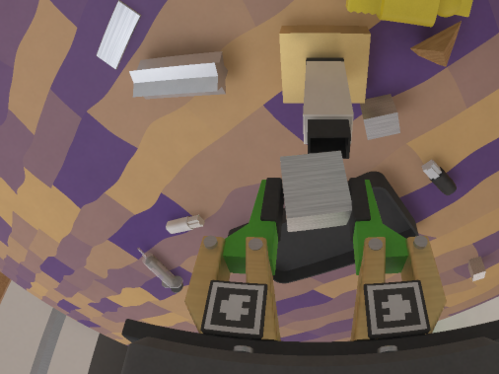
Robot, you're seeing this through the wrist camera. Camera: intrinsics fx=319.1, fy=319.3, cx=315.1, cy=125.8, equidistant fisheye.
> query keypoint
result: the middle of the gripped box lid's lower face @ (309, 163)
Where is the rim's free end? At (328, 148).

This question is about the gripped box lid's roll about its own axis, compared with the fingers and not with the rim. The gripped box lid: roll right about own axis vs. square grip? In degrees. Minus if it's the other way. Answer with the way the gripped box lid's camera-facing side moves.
3
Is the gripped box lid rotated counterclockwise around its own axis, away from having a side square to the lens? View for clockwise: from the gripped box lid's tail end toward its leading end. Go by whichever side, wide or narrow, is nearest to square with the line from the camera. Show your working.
Across its leading end, its midline runs from (280, 166) to (338, 161)
Square to the camera, that would run from (281, 168) to (338, 159)
So it's rolled about 6° clockwise
Final answer: No
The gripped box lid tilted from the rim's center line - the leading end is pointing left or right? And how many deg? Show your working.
Leading end at (309, 163)
20 mm back along its center line: (316, 209)
If it were straight, that would be at (308, 200)
The difference has a component of 7.4 px right
At about 2.67 px/mm, that's 7.4 / 2.67 = 2.8 mm
Its tail end leans asin(2.8 / 20) = 8° that way, so its leading end points left
Final answer: Left, 8 deg
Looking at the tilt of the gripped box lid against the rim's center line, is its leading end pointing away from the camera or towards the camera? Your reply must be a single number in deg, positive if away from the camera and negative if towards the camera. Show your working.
Leading end at (309, 163)
20 mm back along its center line: (316, 209)
If it were straight, that would be at (308, 200)
The difference has a component of 11.7 px away from the camera
At about 1.7 px/mm, that's 11.7 / 1.7 = 6.9 mm
Its tail end leans asin(6.9 / 20) = 20° that way, so its leading end points towards the camera
Final answer: -20
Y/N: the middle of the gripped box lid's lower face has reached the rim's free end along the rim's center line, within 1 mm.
No
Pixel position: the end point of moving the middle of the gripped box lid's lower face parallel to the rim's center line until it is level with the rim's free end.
(310, 147)
